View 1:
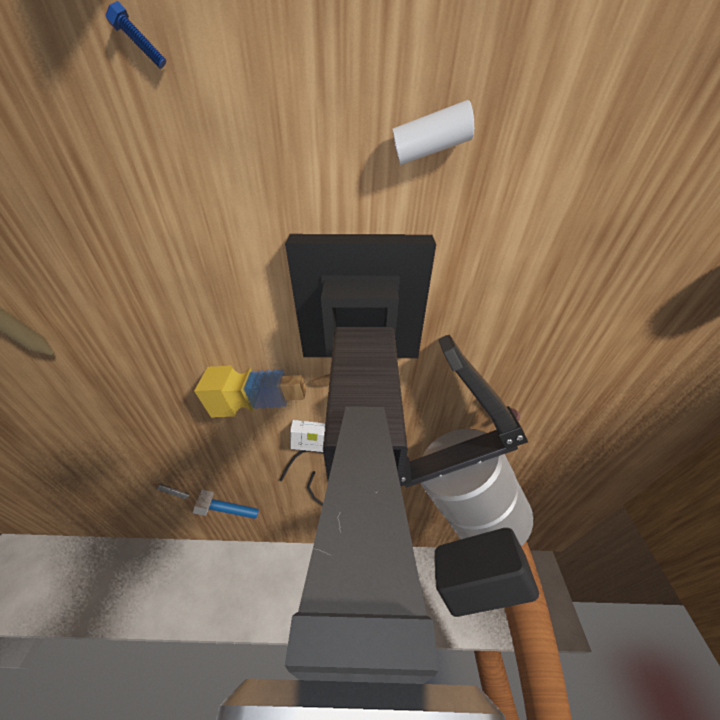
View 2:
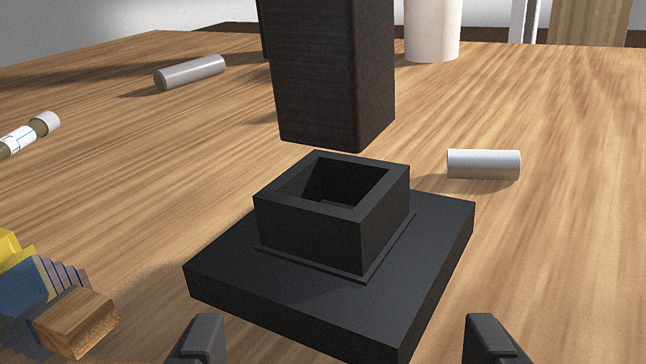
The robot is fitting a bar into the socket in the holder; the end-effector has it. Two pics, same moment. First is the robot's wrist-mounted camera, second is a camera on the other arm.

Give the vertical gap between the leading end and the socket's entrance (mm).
19.7 mm
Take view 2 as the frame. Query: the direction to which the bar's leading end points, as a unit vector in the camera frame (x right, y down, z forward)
[0.09, 0.86, 0.50]
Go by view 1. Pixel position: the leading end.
[364, 349]
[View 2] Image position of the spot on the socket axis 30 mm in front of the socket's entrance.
[327, 100]
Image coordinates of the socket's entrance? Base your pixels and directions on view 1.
[359, 329]
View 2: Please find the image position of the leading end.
[338, 128]
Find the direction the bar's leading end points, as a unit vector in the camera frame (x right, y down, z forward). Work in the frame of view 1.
[0.01, -0.69, 0.72]
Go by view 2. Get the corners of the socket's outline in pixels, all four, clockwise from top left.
[274, 191], [319, 156], [389, 169], [352, 210]
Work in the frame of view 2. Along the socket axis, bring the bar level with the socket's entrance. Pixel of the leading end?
[342, 179]
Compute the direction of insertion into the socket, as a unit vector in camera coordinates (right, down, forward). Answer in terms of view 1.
[0.02, -0.67, 0.75]
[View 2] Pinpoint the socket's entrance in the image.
[333, 180]
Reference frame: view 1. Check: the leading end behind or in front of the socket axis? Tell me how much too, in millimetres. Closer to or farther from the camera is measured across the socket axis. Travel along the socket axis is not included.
In front, 1.8 mm
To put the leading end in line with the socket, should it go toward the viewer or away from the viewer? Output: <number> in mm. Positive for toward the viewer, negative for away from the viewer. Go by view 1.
-1.8
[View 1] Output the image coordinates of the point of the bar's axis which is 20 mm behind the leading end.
[364, 377]
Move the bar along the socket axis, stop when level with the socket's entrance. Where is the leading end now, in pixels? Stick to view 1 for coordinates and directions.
[364, 327]
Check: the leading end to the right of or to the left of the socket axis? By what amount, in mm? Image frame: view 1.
Right, 2.6 mm
